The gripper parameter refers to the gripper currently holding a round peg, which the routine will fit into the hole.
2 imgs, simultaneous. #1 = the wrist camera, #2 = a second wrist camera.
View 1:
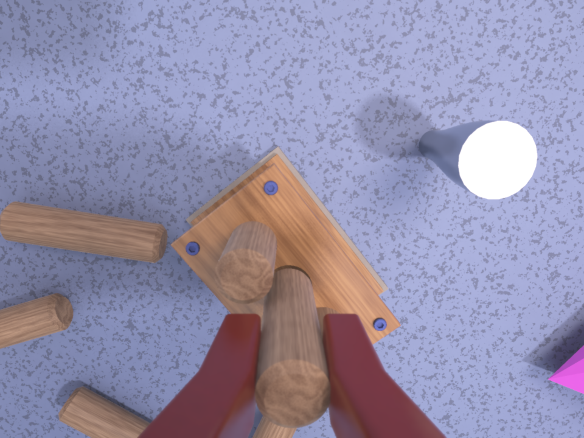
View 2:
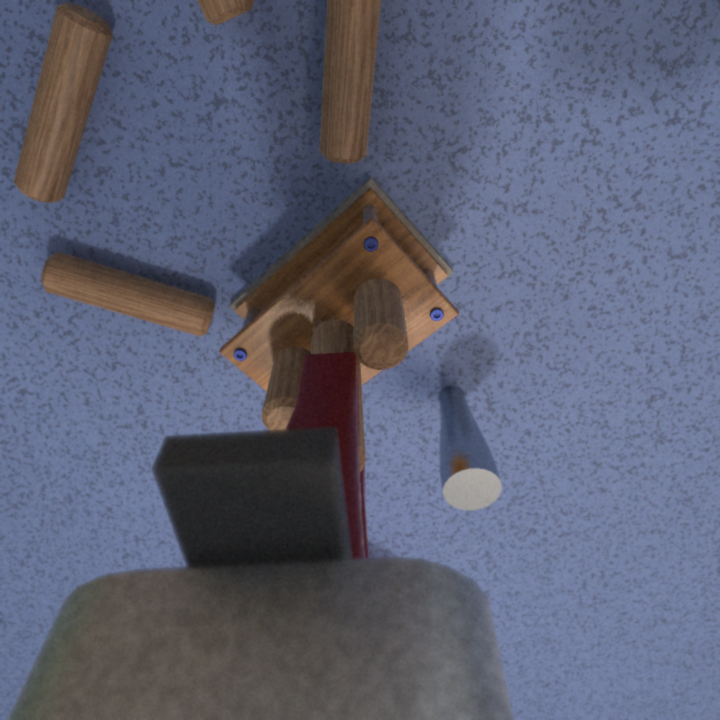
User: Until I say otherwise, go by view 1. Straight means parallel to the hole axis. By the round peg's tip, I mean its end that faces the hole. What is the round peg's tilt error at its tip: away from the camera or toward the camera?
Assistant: The tip is off by 2° away from the camera.

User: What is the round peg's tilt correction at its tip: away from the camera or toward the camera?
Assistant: The tip needs 2° toward the camera.

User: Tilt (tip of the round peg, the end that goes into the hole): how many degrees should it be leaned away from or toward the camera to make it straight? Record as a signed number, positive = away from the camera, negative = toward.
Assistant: -2°
